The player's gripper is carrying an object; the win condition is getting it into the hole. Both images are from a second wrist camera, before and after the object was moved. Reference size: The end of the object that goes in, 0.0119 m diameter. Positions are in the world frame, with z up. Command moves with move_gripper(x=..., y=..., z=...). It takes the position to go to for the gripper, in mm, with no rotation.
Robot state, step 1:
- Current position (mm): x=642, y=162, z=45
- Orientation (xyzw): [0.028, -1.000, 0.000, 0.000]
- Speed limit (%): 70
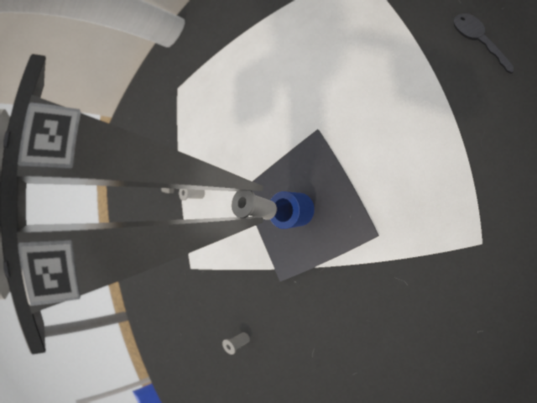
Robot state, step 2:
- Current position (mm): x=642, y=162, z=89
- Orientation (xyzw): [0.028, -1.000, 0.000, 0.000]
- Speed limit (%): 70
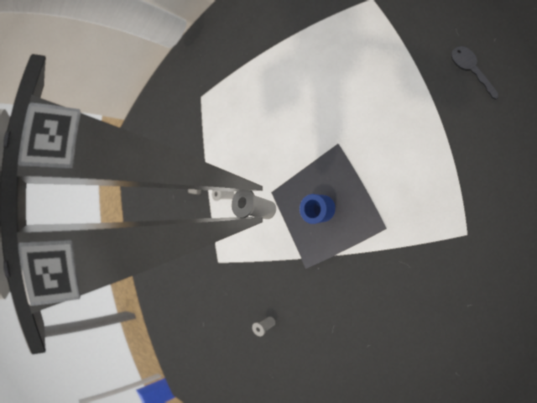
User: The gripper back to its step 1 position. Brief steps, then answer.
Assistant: Now at x=642, y=162, z=89
Move by x=0, y=0, z=-44
x: 642 + 0 = 642
y: 162 + 0 = 162
z: 89 - 44 = 45
Answer: move_gripper(x=642, y=162, z=45)
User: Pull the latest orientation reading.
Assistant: [0.028, -1.000, 0.000, 0.000]
